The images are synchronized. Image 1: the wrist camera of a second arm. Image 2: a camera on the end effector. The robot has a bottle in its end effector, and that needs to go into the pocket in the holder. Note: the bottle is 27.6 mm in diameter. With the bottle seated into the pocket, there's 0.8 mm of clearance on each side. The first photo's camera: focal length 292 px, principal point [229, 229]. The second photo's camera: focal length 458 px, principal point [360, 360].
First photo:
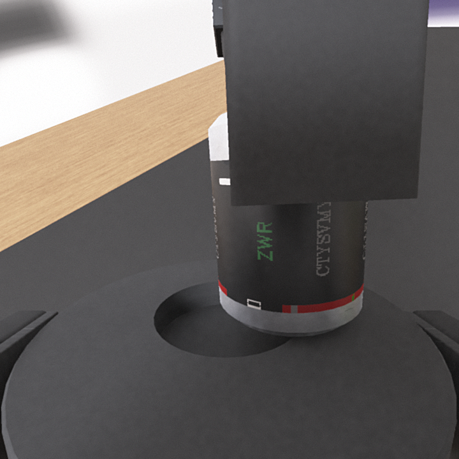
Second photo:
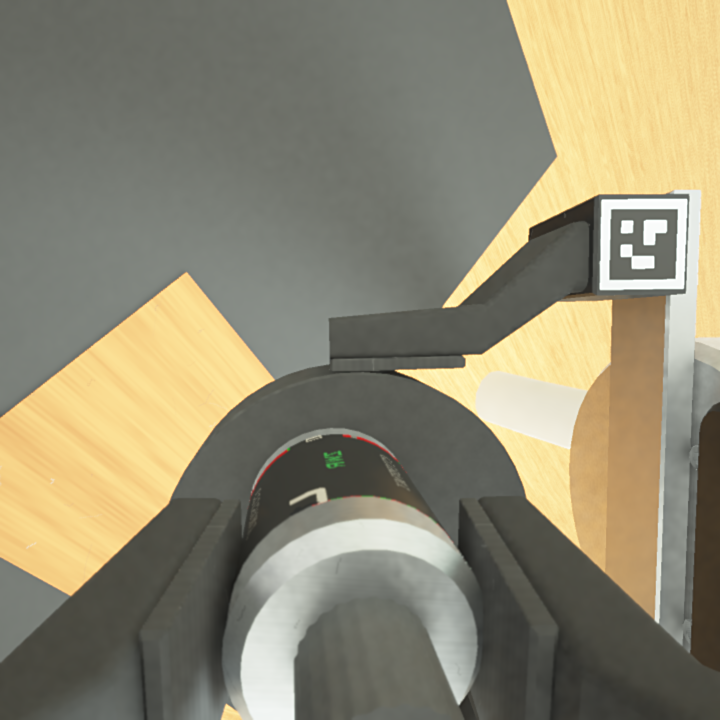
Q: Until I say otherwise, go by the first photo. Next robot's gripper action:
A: Swing the bottle's tail end 2° right, pivoting on its leading end. Shift the bottle 12 mm left and 2 mm toward the camera. Then push it straight in.
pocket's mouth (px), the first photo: [228, 309]
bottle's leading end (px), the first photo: [287, 302]
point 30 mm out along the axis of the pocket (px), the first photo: [225, 155]
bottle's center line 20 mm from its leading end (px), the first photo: [286, 205]
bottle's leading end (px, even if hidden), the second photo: [330, 501]
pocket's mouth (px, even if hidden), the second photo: [338, 563]
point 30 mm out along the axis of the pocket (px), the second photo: [365, 701]
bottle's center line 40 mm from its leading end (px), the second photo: [370, 693]
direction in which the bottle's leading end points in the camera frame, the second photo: [-0.15, -0.13, 0.98]
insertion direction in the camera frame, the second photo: [-0.15, -0.09, 0.98]
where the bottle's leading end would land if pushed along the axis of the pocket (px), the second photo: [330, 499]
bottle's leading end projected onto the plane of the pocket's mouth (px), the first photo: [287, 306]
